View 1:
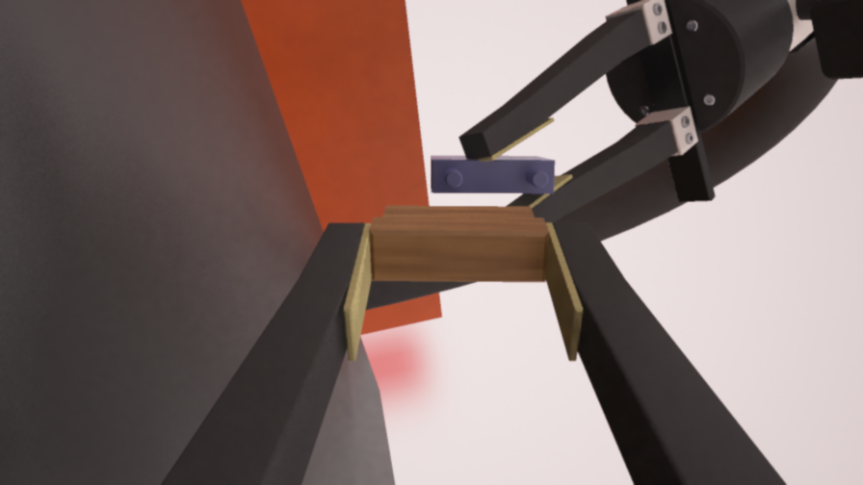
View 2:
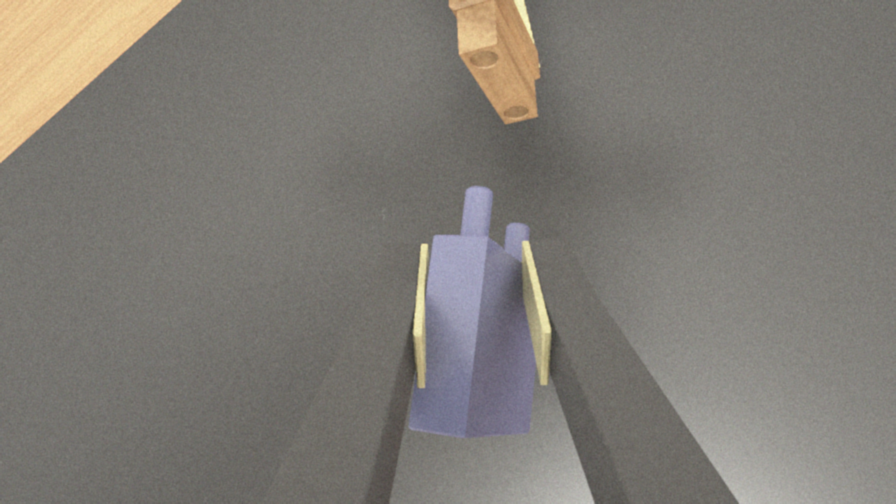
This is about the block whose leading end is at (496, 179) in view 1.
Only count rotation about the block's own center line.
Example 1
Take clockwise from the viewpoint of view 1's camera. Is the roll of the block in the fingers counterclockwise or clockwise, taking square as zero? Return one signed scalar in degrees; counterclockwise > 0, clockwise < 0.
-22
